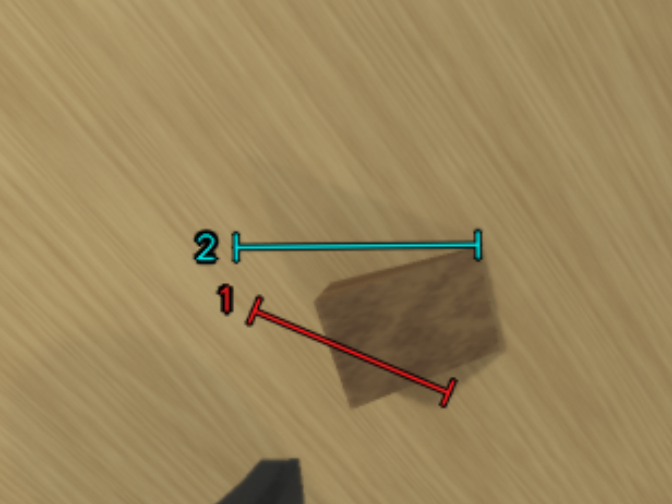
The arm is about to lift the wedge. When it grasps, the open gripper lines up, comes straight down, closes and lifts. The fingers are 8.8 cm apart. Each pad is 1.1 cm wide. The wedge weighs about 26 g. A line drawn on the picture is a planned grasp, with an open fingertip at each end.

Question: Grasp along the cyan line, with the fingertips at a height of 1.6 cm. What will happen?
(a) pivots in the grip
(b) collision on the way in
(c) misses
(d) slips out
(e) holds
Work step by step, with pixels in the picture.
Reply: Open fingertips: [236, 247] and [478, 244]
Way in: clear.
Between the pads: nothing. They close 0.4 cm to the side of it.
Answer: c
